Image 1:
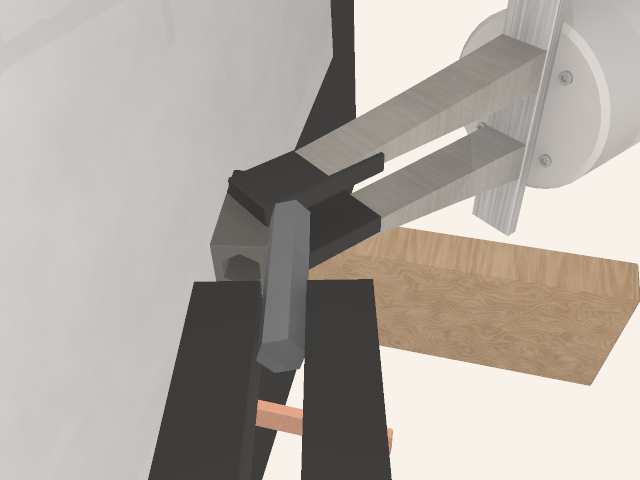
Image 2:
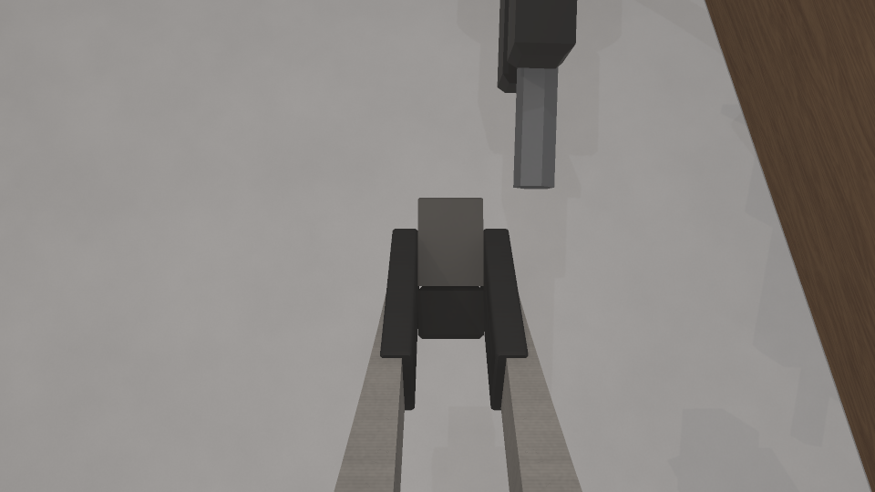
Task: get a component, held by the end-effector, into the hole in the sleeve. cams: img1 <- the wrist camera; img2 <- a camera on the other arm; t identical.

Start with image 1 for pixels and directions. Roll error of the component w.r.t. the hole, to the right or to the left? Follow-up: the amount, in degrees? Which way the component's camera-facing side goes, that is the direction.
right, 18 degrees
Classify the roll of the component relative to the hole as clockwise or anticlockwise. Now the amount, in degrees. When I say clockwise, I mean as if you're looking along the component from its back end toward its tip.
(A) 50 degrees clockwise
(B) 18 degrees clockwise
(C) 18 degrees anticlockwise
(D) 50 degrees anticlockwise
B
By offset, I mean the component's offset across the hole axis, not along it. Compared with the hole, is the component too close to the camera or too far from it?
Too close
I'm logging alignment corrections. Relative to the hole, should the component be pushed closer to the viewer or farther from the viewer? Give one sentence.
It should be pushed farther from the viewer.
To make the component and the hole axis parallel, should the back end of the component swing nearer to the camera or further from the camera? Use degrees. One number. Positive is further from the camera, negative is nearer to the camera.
3
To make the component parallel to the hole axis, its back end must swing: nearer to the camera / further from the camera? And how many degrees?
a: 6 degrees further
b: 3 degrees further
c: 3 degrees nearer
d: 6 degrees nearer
b
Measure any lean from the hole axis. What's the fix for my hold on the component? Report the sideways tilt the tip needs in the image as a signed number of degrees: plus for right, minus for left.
4°
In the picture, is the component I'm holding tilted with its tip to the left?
Yes
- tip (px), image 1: (290, 215)
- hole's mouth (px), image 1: (241, 270)
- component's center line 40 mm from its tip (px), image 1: (282, 334)
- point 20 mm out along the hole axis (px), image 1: (227, 324)
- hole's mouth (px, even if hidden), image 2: (449, 201)
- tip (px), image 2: (533, 187)
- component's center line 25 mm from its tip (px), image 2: (536, 87)
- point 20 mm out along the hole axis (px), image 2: (449, 130)
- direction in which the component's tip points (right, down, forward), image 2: [-0.03, 1.00, 0.01]
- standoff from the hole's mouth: 1.4 mm
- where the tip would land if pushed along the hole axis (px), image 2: (533, 193)
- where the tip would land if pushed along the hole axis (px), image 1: (291, 212)
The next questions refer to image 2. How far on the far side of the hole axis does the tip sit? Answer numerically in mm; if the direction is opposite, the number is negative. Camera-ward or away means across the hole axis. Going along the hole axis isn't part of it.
-12.8
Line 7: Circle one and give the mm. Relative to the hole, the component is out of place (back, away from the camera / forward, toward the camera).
Forward, toward the camera, 12.8 mm
